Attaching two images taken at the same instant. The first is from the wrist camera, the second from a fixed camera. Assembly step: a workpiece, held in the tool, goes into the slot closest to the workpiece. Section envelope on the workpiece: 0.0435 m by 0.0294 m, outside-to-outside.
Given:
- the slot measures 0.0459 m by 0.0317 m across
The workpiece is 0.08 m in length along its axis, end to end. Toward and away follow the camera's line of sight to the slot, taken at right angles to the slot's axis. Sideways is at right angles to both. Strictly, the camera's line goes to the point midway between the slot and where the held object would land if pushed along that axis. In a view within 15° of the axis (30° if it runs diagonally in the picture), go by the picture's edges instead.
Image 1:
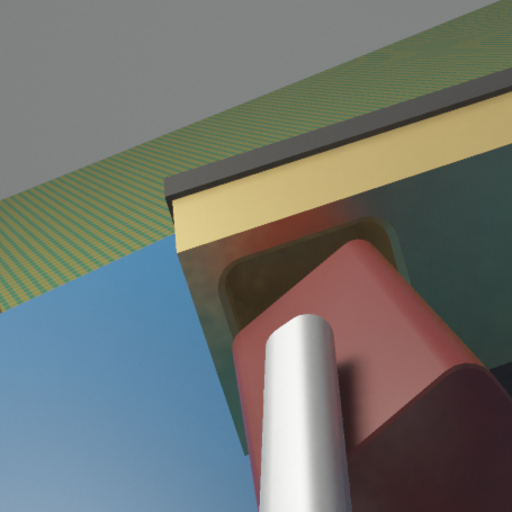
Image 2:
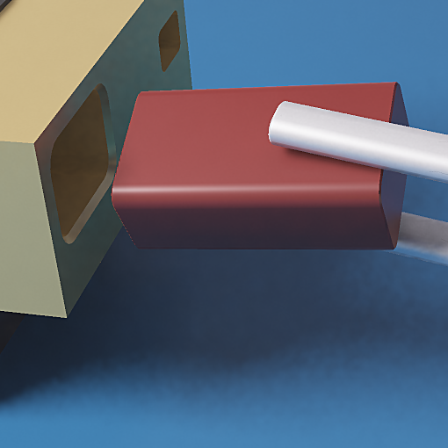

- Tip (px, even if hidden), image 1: x=329, y=331
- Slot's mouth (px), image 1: x=318, y=298
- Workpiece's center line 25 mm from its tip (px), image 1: x=349, y=371
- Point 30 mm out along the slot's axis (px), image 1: x=343, y=349
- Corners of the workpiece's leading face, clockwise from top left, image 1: x=225, y=345, x=360, y=232, x=430, y=317, x=298, y=428
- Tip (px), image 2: x=139, y=170
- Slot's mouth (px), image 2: x=85, y=162
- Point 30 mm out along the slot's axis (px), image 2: x=177, y=169
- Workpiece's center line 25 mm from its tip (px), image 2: x=216, y=168
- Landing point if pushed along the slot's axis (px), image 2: x=84, y=165
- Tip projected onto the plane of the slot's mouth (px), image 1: x=315, y=301
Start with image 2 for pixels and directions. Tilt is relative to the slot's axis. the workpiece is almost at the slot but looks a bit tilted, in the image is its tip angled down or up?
its tip is angled down.
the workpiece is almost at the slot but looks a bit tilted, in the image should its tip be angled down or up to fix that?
its tip should be angled up.
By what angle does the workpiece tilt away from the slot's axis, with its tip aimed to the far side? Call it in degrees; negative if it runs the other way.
3.3
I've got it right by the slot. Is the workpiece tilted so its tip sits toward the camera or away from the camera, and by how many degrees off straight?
Tip away from the camera, 3.3°
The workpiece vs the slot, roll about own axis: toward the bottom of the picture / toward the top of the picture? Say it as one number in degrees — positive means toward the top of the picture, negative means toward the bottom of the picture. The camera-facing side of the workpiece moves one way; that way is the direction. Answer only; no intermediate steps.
-22.1
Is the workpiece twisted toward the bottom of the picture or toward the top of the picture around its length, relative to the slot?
Down
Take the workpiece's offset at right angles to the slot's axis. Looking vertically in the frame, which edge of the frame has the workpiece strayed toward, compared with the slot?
The bottom edge
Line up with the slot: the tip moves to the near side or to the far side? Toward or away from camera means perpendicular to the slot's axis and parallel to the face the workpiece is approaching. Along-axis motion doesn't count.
Far side
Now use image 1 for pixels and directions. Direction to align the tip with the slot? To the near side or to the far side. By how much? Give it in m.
0.000 m
